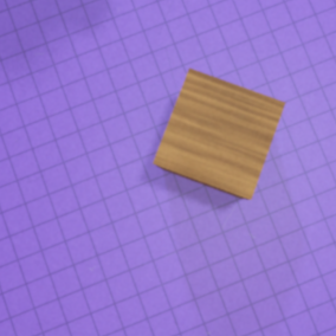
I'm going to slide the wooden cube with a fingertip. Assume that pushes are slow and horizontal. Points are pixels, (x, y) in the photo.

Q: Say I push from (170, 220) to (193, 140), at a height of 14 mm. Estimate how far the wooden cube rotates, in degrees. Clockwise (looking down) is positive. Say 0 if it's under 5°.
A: 42
